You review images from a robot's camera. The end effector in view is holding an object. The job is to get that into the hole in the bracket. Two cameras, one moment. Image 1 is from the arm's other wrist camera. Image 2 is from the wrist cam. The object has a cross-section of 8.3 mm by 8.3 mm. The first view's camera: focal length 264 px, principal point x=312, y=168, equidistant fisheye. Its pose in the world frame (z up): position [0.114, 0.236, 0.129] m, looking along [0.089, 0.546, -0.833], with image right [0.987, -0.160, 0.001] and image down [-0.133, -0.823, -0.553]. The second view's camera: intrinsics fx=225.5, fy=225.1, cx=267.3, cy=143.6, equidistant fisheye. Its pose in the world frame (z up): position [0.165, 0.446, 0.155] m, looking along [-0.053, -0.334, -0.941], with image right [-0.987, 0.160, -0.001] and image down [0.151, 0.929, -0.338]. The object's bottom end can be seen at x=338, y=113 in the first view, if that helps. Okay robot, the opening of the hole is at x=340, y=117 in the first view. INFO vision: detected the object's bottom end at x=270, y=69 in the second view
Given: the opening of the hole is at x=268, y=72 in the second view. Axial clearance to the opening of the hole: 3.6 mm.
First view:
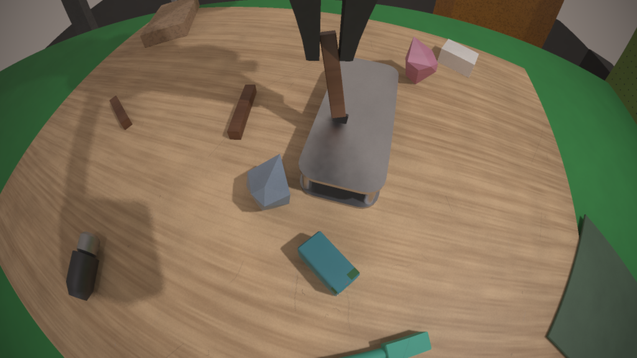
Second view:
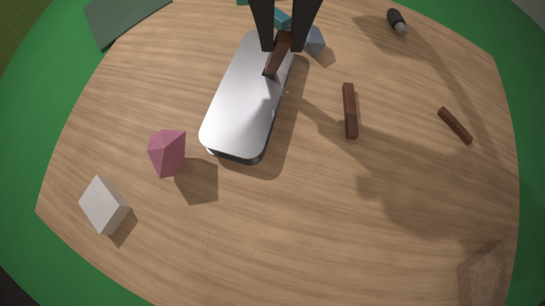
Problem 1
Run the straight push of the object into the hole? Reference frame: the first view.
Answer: Not yet. Tilt the object's tail end 11° right and 14° closer to the camera, pivoting on its bottom. Twist it 16° clockwise, as seen from its tail end. Shift the object 2 mm right and 1 mm farther from the camera. Then push it straight in.

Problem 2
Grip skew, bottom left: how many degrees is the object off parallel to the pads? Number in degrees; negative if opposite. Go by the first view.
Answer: -9
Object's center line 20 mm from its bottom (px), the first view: x=334, y=82
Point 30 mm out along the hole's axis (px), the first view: x=345, y=76
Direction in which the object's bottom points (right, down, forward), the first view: [0.16, 0.75, 0.65]
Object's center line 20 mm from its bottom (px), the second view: x=275, y=57
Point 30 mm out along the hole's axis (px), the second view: x=268, y=44
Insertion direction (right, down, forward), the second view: [0.00, 0.34, 0.94]
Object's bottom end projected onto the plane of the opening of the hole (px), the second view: x=270, y=72
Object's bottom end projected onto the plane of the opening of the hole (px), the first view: x=337, y=118

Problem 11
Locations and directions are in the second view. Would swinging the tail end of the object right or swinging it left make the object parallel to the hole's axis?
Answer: Left

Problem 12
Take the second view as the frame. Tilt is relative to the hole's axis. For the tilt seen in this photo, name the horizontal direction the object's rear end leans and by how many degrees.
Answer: Right, 9°
